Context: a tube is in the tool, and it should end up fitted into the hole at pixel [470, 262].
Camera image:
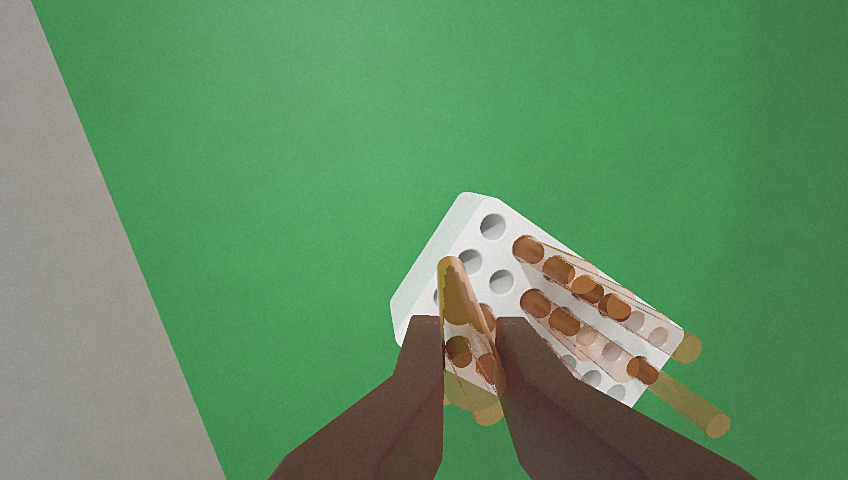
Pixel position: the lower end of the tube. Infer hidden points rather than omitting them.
(450, 269)
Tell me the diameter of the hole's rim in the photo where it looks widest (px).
27 px
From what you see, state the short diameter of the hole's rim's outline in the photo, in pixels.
25 px
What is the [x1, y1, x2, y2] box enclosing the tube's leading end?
[437, 256, 463, 281]
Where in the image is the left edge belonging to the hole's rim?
(457, 263)
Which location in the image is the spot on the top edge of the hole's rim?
(470, 249)
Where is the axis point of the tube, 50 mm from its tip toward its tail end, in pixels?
(456, 299)
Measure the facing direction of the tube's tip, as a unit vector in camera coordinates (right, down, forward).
[0.02, -0.17, 0.99]
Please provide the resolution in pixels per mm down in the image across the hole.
1.5
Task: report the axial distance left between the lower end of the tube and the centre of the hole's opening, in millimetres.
18 mm
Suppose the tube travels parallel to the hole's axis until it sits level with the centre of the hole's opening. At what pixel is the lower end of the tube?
(443, 260)
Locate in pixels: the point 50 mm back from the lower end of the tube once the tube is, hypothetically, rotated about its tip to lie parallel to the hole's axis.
(478, 303)
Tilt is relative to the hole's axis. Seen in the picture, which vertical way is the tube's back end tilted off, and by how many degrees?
Up, 2°
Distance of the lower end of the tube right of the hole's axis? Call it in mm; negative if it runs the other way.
-17
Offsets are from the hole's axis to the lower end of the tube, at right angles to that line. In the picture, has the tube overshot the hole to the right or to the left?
It has overshot to the left.
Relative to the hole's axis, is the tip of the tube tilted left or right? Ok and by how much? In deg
right, 11°
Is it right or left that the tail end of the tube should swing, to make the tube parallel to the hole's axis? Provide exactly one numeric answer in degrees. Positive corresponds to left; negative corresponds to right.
-11
